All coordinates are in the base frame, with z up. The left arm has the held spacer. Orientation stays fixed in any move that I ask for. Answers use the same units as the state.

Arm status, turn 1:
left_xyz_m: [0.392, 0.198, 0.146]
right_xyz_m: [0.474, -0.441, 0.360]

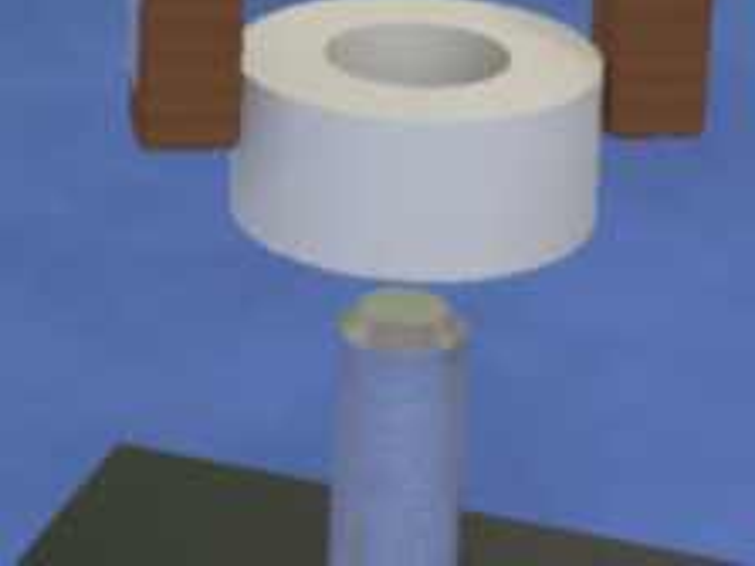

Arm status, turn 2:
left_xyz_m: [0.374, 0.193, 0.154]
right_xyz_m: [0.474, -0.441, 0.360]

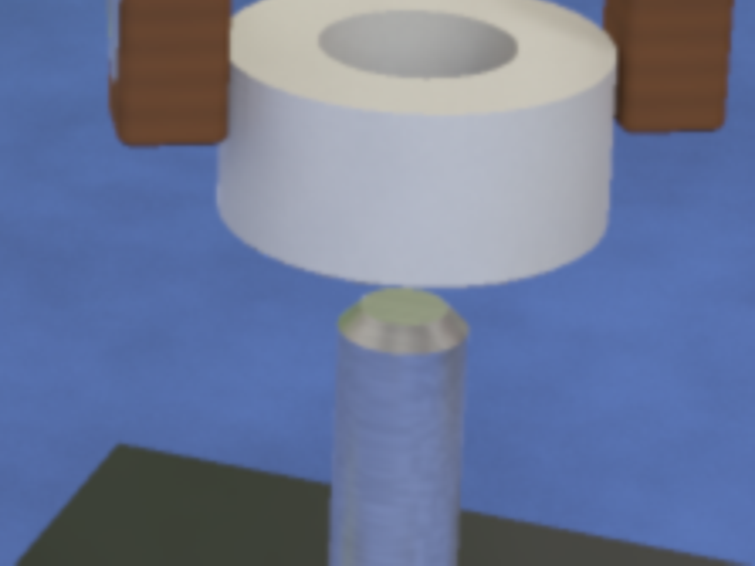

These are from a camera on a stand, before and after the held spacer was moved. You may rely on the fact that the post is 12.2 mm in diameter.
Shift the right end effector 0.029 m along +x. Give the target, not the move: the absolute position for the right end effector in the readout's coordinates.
[0.503, -0.441, 0.360]
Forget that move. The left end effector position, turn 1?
[0.392, 0.198, 0.146]
